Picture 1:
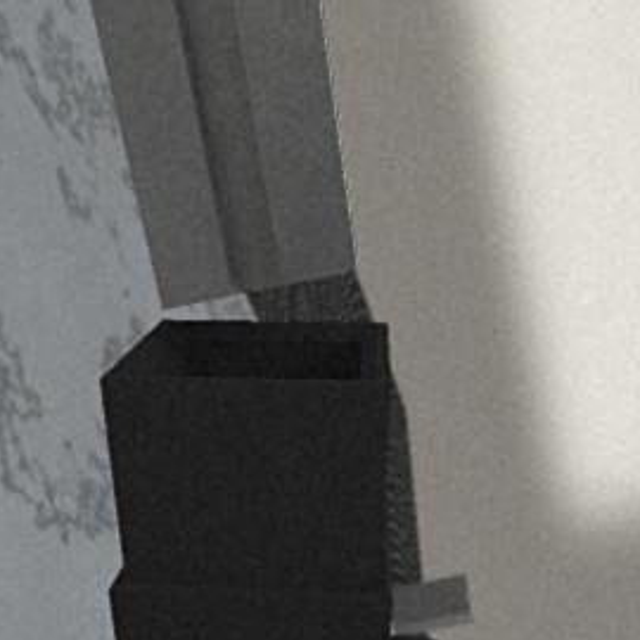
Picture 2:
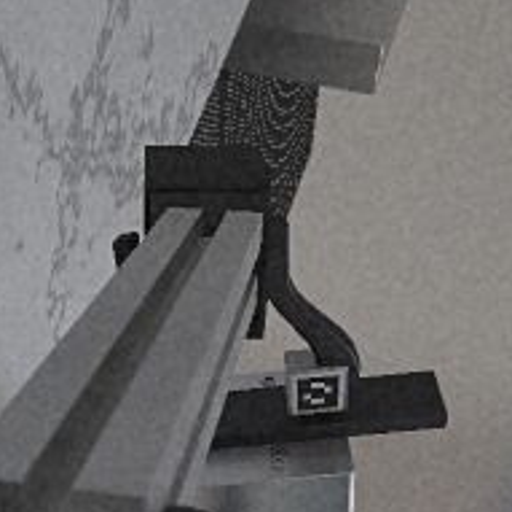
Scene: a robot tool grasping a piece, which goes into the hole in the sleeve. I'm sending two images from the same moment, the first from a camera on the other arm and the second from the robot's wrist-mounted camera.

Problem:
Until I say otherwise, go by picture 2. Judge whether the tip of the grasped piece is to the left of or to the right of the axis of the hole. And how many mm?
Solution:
1.5 mm right

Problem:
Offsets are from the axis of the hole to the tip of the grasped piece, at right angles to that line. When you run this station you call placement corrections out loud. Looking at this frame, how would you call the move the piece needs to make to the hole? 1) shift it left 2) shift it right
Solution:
1

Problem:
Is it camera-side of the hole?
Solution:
Yes.

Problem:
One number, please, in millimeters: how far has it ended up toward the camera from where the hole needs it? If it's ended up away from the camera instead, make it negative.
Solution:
+8.1 mm

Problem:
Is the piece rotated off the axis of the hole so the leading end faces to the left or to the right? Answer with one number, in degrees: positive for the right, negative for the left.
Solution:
10

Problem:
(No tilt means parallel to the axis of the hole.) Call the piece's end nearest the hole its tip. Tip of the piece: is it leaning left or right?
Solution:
Right.

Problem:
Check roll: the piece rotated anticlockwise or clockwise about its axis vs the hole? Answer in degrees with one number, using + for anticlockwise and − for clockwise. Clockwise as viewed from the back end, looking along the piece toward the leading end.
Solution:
0

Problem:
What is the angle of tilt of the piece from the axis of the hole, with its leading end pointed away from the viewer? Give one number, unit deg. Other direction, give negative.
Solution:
9

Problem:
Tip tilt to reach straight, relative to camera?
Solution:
9° toward the camera.
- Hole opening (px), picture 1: [260, 347]
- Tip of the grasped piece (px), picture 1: [270, 287]
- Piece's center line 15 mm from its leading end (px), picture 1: [241, 131]
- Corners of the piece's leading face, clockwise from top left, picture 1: [162, 310], [201, 300], [361, 267], [357, 270]
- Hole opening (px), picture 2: [209, 285]
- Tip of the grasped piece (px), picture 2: [212, 258]
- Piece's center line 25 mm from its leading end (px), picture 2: [194, 292]
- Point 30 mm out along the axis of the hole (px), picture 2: [216, 348]
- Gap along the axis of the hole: 4.5 mm
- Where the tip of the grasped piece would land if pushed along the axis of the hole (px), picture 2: [211, 249]
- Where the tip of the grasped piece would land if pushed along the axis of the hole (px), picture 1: [270, 330]
